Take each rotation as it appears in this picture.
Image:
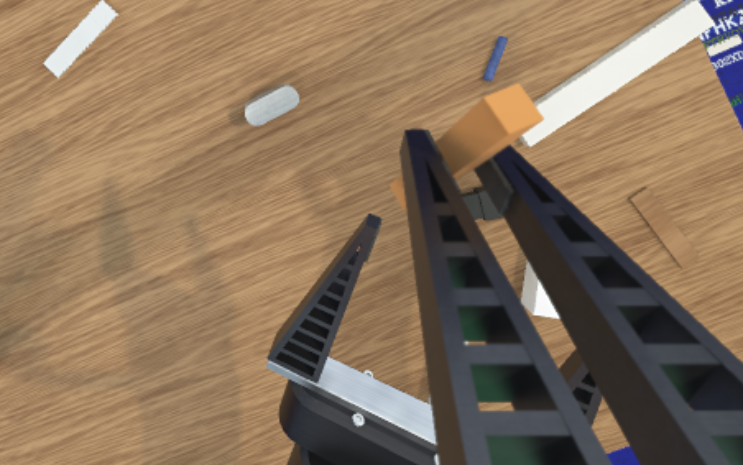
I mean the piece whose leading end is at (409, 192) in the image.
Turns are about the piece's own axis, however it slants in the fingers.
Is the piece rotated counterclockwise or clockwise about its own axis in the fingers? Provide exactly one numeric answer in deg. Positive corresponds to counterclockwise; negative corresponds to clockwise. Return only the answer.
+22
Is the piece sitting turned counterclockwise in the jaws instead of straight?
Yes
